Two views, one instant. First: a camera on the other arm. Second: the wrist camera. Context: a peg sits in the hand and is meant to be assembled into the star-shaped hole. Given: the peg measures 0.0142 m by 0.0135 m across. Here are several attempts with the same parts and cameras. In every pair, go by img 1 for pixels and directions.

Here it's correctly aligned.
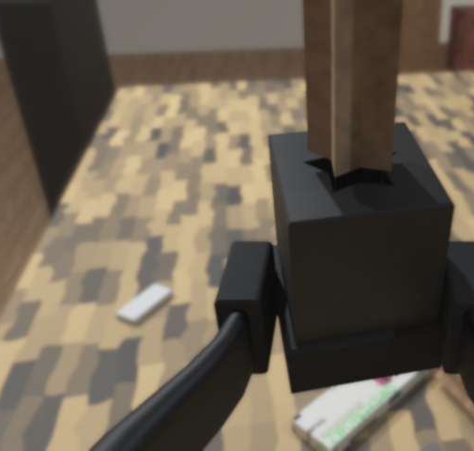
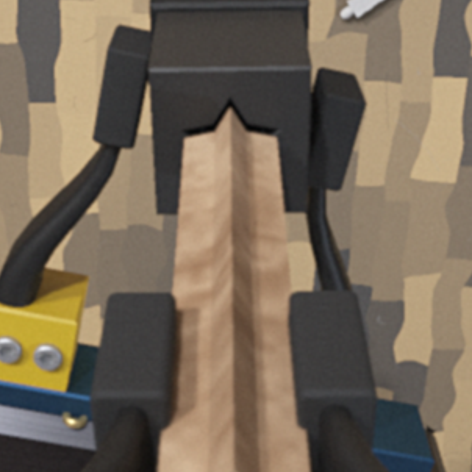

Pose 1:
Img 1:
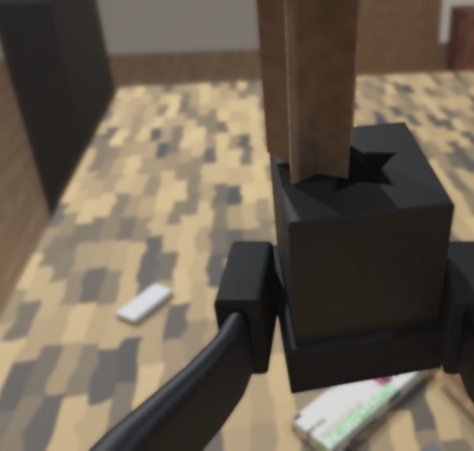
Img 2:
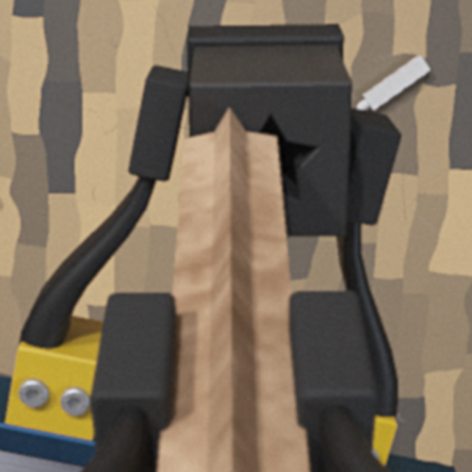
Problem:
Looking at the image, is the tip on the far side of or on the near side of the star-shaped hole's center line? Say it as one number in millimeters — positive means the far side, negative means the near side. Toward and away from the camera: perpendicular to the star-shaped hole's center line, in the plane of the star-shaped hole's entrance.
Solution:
1.1
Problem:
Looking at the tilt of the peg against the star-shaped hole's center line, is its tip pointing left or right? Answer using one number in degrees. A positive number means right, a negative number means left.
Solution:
-1.7
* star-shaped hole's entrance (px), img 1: [354, 165]
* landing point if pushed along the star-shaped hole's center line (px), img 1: [313, 161]
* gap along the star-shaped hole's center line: 1.0 mm

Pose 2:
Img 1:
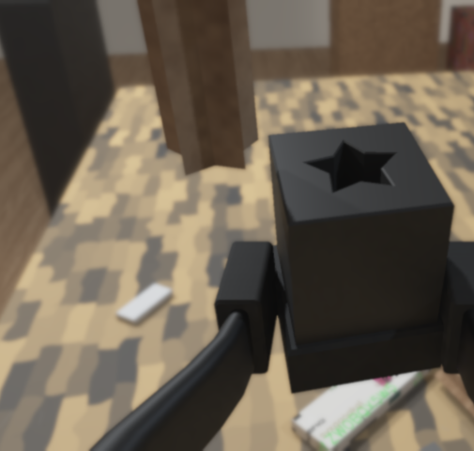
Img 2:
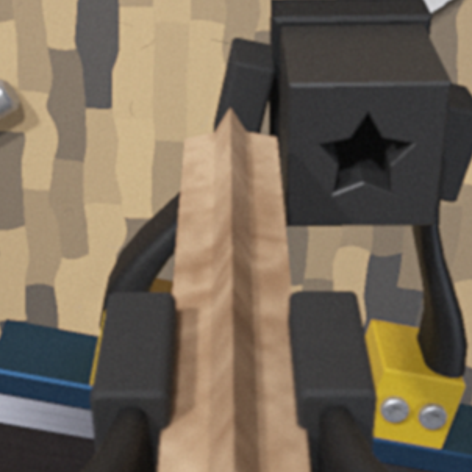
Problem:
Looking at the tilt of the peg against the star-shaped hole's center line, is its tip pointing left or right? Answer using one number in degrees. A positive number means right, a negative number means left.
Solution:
0.0
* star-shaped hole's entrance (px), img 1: [354, 165]
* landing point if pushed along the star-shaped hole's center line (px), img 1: [216, 169]
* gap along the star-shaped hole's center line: 3.2 mm

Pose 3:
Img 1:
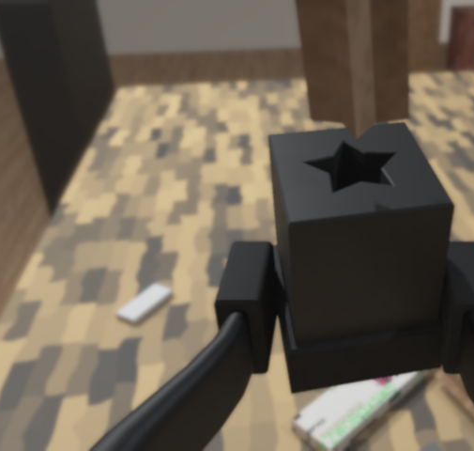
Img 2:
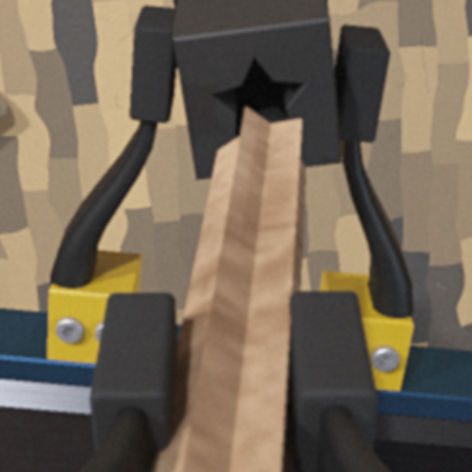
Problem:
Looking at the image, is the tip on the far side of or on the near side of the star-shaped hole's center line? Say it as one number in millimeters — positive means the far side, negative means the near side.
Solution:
-2.4
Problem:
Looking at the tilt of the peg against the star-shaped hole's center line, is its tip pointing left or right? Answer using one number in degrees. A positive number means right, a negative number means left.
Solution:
5.0
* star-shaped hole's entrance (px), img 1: [354, 165]
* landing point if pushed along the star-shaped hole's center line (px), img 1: [359, 173]
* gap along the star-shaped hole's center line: 10.8 mm

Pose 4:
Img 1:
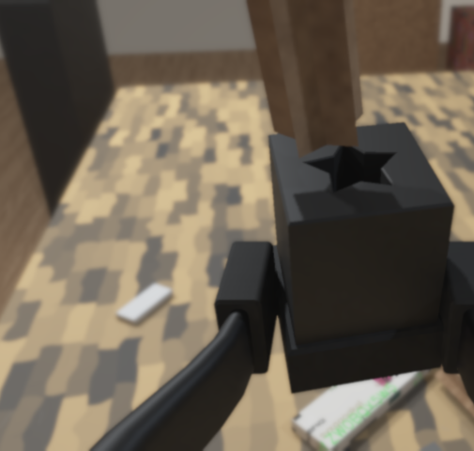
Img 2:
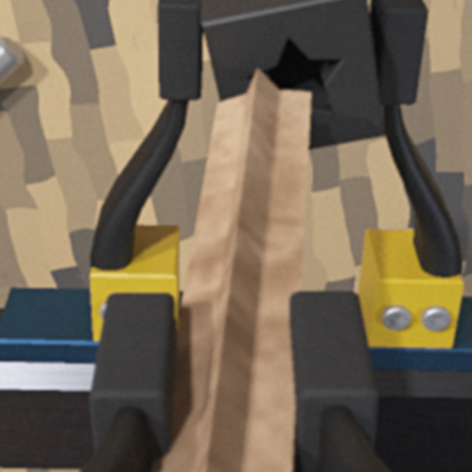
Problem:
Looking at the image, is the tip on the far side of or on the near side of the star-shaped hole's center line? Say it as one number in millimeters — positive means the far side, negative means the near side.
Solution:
-0.9
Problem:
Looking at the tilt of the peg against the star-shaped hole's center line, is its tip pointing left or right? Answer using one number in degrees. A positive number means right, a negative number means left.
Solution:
6.4
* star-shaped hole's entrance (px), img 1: [354, 165]
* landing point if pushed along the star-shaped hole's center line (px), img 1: [322, 168]
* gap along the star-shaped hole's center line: 6.8 mm

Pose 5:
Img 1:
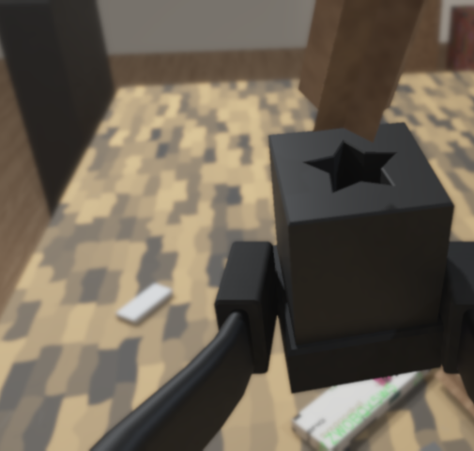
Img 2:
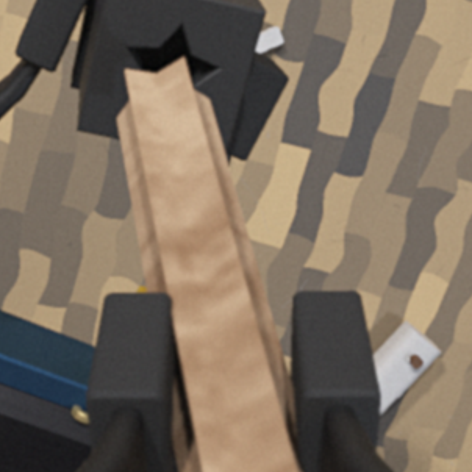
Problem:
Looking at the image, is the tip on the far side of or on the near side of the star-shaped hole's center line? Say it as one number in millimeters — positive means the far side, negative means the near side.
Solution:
-1.2
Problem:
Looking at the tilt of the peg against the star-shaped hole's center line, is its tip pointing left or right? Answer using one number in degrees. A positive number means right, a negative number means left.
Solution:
-12.1
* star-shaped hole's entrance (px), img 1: [354, 165]
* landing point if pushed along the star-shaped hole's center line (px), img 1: [343, 169]
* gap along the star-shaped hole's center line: 10.6 mm
